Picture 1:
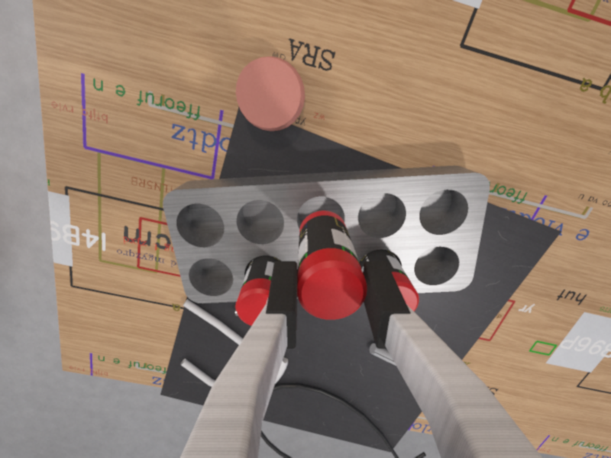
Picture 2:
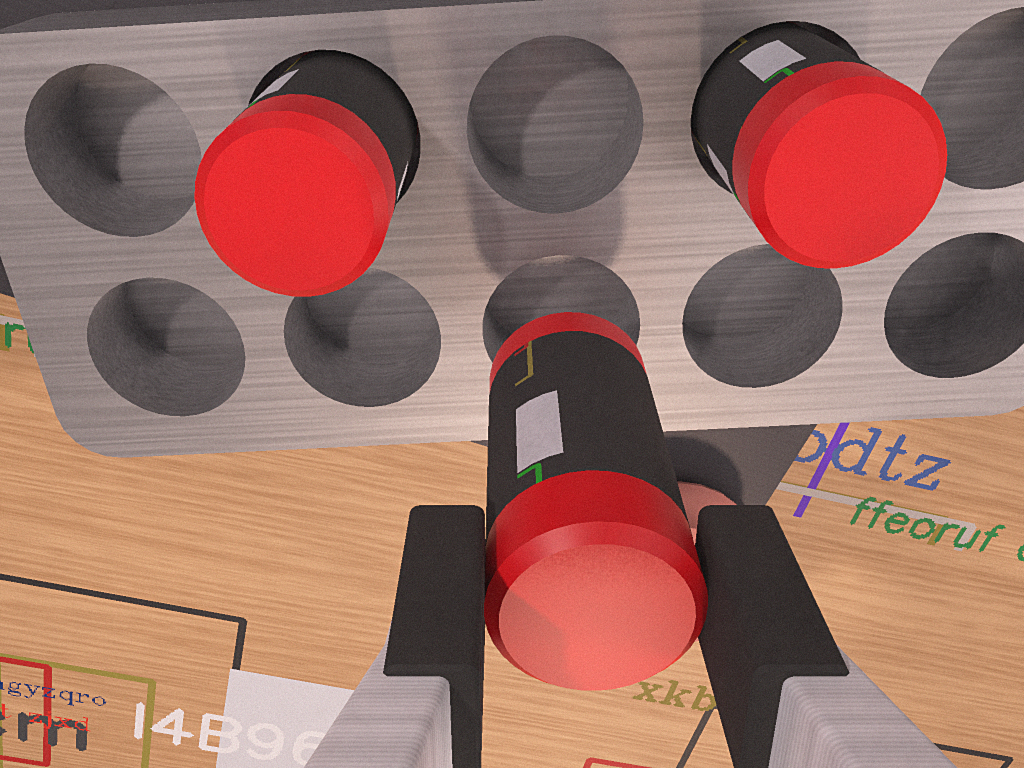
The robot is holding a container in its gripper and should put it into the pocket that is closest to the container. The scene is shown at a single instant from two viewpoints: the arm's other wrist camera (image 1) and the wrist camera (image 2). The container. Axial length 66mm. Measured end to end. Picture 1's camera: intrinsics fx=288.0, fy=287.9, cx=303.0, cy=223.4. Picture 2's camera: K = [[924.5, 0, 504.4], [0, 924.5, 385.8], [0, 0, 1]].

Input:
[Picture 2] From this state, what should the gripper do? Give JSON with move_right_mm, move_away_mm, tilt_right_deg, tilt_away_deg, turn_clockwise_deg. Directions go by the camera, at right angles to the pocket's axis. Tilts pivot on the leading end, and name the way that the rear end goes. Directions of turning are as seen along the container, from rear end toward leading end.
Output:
{"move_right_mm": 0.0, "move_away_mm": 0.1, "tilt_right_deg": 0, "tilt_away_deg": 0, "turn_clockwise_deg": 0}
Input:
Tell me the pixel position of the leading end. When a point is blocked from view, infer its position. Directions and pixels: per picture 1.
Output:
(322,232)
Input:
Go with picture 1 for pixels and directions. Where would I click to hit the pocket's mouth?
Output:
(320,219)
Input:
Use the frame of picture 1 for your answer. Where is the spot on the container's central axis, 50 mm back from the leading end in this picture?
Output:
(329,274)
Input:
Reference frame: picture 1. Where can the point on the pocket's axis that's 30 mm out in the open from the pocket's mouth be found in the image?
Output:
(323,237)
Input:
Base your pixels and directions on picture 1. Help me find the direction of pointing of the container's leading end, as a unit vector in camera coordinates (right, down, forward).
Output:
[0.00, -0.37, 0.93]
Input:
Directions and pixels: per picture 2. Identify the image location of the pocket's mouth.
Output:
(561,329)
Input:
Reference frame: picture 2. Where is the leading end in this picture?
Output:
(566,377)
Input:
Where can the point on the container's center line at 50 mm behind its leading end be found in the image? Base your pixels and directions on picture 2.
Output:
(587,543)
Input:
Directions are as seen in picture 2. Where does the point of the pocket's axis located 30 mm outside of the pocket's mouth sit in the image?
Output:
(569,400)
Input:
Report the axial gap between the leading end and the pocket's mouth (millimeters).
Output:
22 mm
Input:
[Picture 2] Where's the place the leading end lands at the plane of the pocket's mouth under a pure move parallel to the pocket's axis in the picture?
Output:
(560,328)
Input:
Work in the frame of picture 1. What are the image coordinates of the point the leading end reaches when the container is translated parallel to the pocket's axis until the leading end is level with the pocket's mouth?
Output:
(320,219)
